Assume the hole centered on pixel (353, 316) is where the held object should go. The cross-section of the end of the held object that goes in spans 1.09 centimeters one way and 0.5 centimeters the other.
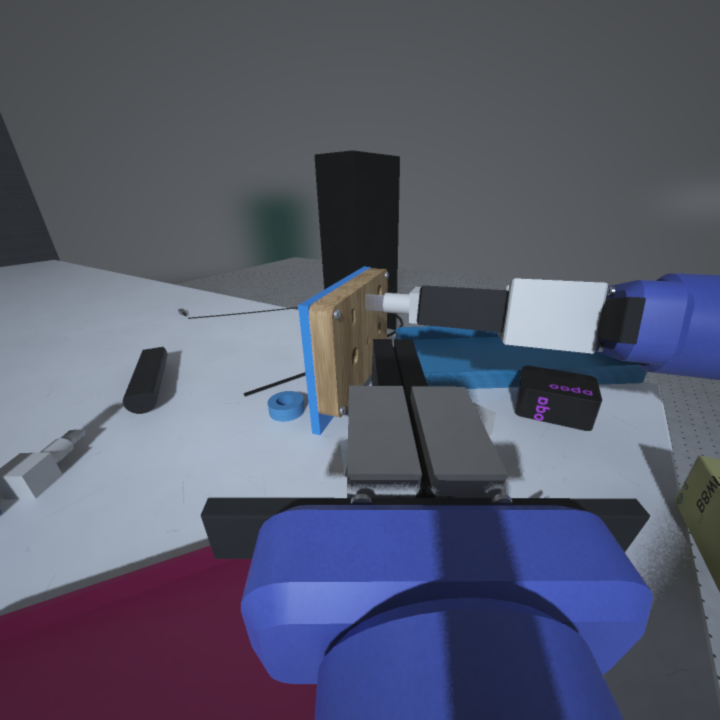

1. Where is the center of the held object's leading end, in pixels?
[366, 301]

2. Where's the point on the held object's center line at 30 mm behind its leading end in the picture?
[410, 304]

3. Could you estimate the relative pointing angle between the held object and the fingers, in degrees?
1 degree

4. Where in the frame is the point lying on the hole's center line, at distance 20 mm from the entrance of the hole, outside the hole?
[381, 319]

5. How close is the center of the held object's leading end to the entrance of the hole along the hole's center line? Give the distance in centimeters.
0.92 cm

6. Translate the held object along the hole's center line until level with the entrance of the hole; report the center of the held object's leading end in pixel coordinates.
[353, 300]

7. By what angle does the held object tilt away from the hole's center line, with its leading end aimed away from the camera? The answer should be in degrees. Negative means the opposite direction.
0

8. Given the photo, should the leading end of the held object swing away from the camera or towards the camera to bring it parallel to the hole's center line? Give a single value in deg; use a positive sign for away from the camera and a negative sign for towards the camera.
0

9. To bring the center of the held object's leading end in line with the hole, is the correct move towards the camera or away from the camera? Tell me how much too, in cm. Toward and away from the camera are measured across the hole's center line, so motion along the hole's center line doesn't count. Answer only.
Away, 0.26 cm

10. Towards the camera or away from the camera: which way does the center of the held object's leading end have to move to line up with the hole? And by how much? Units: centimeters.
Away, 0.26 cm

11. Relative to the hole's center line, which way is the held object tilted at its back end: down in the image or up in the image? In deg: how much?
Up, 1 degree

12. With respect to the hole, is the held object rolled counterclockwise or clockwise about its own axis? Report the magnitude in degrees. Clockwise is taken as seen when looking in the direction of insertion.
Unclear from this view: probably between 20 degrees clockwise and 9 degrees counterclockwise. A closer look or another angle would help.
